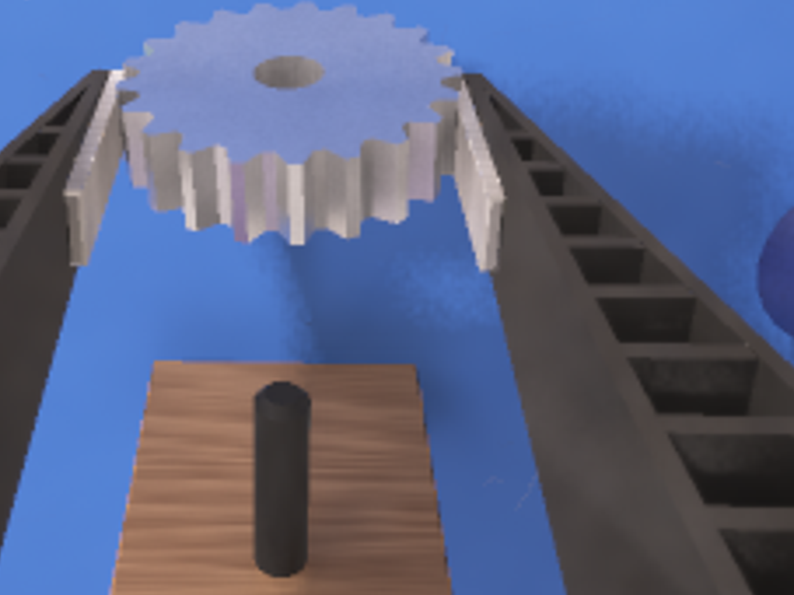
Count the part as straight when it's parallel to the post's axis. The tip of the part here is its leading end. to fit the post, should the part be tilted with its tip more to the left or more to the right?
left
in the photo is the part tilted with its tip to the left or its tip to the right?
right
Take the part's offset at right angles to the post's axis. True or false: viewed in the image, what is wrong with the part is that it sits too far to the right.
True
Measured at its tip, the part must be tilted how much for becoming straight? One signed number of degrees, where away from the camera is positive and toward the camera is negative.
-4°
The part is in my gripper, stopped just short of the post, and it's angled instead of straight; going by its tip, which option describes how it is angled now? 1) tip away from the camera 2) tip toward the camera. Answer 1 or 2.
1
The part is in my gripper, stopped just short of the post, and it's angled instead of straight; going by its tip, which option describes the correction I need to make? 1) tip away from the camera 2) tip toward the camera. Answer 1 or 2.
2
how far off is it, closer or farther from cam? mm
closer, 5 mm
